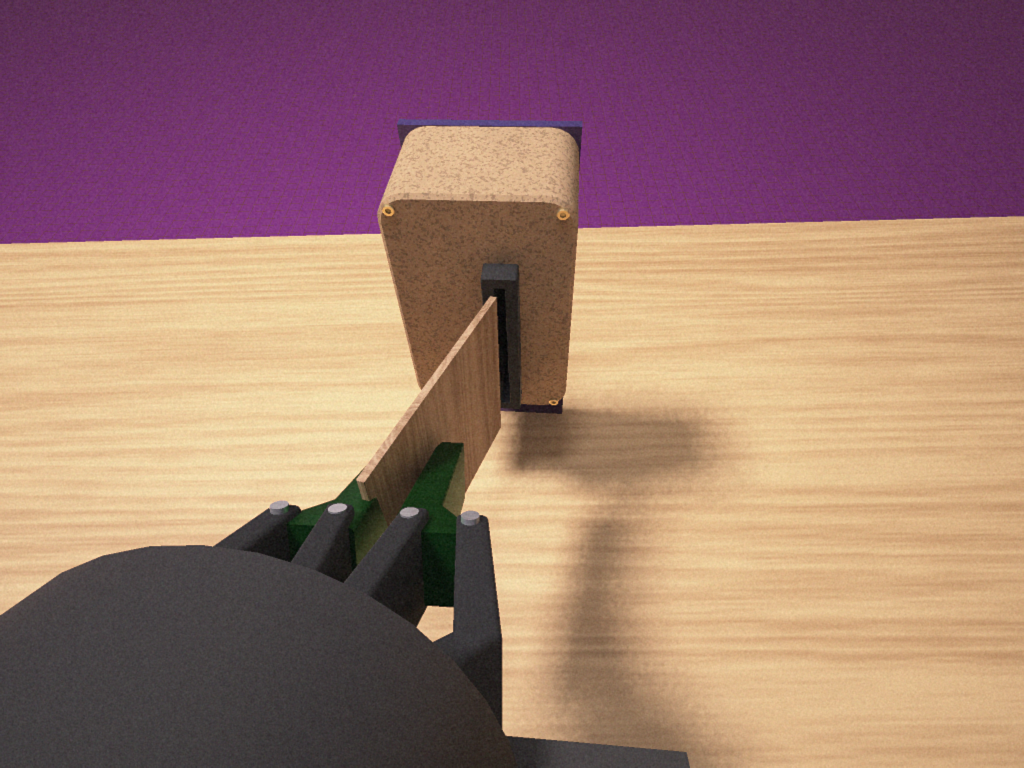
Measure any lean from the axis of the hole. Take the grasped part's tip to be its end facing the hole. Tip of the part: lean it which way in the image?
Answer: Left

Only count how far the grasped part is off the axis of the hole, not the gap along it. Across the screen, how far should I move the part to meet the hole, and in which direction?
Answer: 1.9 mm to the right

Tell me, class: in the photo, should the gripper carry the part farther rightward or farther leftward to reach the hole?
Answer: It should carry it farther rightward.

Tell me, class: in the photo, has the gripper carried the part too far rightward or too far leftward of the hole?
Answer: It has carried it too far leftward.

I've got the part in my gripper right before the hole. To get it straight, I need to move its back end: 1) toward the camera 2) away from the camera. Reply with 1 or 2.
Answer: 2

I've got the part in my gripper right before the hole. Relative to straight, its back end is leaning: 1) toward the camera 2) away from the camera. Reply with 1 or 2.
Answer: 1
